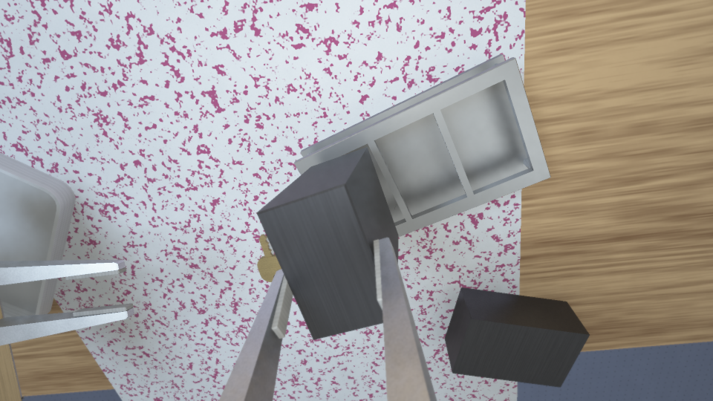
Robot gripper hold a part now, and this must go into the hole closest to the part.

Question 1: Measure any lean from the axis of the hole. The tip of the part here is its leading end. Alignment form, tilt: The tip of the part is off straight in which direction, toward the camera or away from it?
The tip is off straight by 9° away from the camera.
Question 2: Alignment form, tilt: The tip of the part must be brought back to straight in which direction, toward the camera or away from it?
The tip must be brought back 9° toward the camera.
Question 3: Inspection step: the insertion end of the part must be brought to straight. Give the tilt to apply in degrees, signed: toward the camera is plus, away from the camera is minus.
9°
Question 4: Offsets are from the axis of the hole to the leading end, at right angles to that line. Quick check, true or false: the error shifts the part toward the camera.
True
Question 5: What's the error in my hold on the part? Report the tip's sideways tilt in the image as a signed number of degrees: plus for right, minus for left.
5°
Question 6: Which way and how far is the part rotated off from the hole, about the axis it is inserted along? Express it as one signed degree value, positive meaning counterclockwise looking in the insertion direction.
-6°
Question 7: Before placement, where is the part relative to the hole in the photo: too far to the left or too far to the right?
It's too far to the left.
